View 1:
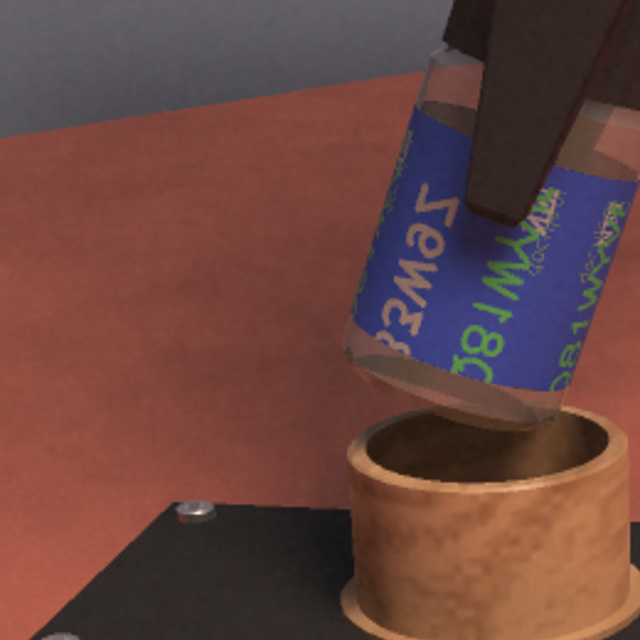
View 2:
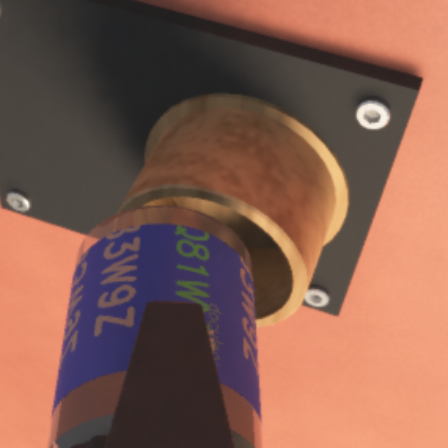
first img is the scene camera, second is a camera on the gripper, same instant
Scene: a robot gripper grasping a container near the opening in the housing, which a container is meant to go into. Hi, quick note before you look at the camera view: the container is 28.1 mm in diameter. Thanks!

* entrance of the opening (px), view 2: [206, 263]

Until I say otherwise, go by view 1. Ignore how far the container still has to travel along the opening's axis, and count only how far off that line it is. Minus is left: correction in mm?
4.7 mm
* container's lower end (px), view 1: [446, 392]
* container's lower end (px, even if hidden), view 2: [164, 264]

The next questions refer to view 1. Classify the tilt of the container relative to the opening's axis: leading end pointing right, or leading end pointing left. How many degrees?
left, 20 deg

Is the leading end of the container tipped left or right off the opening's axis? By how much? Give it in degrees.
left, 20 deg
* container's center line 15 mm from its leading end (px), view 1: [483, 277]

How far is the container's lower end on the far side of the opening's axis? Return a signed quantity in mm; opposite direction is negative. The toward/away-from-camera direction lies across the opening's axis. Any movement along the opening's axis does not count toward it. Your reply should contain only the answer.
4.5
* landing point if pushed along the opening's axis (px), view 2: [175, 241]
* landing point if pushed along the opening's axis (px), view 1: [448, 432]
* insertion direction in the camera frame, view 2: [0.34, -0.75, 0.56]
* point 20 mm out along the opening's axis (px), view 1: [480, 281]
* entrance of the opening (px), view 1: [487, 442]
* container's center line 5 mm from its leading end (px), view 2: [163, 286]

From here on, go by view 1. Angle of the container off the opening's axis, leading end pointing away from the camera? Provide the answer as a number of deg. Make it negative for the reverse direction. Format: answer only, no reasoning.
-2

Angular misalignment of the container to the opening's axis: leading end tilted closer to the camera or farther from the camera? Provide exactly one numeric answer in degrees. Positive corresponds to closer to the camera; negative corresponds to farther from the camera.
2
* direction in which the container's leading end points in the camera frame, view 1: [-0.30, 0.90, 0.30]
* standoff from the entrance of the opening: 5.2 mm

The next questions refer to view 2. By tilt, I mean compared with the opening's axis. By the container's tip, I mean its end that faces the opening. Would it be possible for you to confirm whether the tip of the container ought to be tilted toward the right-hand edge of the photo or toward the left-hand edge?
It ought to be tilted toward the right-hand edge.
